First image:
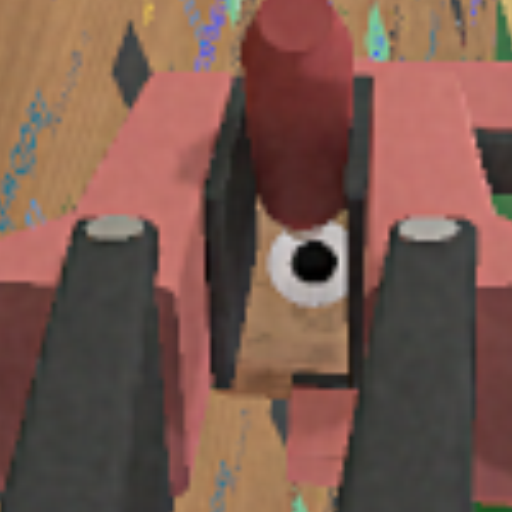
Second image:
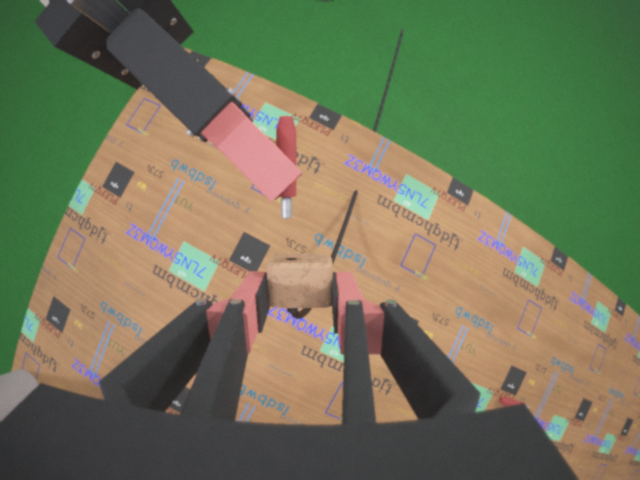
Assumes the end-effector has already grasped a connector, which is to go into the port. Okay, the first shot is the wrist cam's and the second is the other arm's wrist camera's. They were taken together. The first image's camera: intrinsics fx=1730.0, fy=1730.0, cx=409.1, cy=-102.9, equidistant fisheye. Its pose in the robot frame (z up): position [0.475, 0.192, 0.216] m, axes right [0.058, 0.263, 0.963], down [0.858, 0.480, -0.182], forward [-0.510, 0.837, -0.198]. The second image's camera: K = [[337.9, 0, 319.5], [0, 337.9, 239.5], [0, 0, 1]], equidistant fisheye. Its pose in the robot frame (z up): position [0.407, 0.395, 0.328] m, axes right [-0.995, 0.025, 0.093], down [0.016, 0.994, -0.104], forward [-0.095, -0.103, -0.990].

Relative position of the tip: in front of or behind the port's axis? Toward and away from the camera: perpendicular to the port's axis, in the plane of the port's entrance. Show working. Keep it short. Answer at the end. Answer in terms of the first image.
The first image: tip at [305, 220], port at [314, 262]
The second image: tip at [286, 218], port at [291, 259]
Let g be the gap along the axis, d the offset away from the first image's camera, and s the offset to the right in the first image
s ≈ -0.3 mm
In the first image it looks 4.9 mm out along the axis: 0.32 g + 0.95 d = 4.9
In the second image it looks 20.6 mm out along the axis: 0.98 g + 0.03 d - 0.21 s = 20.6
Solving: g = 21.0 mm, d = -1.9 mm
Answer: In front
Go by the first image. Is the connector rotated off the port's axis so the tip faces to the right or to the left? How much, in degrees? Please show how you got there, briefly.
Tip at [305, 220]
50 mm back along its center line: [296, 22]
If it were straight, that would be at [273, 21]
The difference has a component of 22.5 px to the right
At about 11.57 px/mm, that's 22.5 / 11.57 = 1.9 mm
Its rear end leans asin(1.9 / 50) = 2° that way, so its tip points to the left
Answer: Left, 2 deg
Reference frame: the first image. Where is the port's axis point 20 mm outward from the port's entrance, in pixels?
[305, 206]
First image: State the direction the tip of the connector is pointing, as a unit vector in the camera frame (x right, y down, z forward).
[-0.04, 0.51, 0.86]
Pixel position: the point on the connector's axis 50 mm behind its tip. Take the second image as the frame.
[286, 118]
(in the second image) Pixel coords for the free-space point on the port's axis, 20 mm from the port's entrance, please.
[290, 220]
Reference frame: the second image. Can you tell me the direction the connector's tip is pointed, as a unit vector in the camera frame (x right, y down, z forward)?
[0.00, 0.98, 0.20]
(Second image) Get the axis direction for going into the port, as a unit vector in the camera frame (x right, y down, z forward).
[0.00, 0.99, 0.16]
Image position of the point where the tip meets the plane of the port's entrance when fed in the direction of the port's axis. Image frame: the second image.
[287, 259]
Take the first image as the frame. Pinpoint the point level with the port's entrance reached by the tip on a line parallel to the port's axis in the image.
[314, 278]
